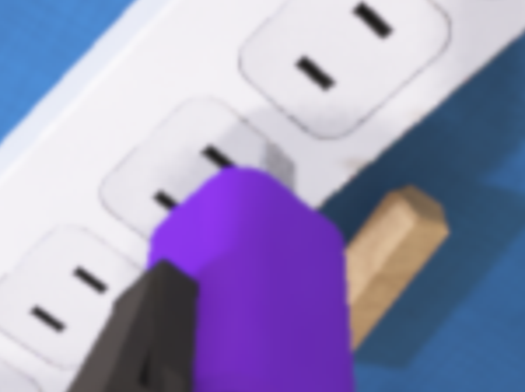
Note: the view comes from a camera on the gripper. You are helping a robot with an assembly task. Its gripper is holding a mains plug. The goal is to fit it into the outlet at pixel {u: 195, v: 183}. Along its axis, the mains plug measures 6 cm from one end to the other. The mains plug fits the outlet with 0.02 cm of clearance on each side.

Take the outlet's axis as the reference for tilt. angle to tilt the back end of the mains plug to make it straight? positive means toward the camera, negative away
+2°

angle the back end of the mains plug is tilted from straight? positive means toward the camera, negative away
-2°

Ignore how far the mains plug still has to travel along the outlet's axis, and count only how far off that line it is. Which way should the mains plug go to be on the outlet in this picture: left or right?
left

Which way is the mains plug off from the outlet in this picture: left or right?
right

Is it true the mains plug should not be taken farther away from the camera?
No
